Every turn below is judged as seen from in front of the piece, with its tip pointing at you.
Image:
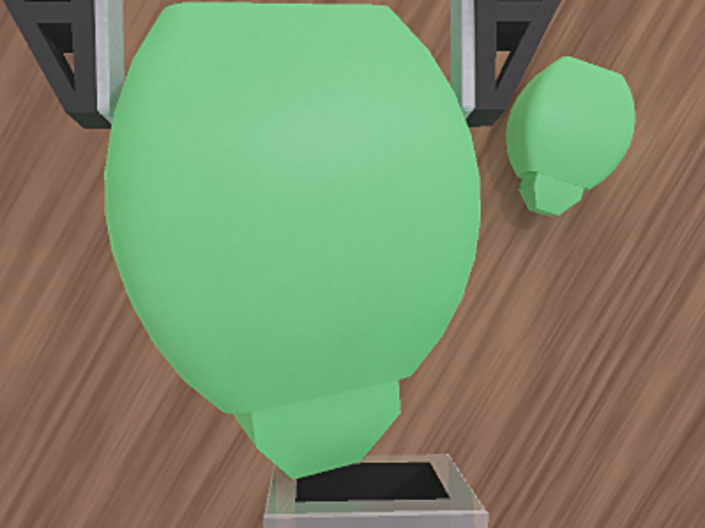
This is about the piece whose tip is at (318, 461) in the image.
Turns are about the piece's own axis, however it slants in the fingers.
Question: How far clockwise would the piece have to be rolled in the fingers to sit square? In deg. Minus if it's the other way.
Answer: -20
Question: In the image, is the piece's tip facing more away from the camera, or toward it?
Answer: away
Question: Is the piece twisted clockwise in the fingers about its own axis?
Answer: yes
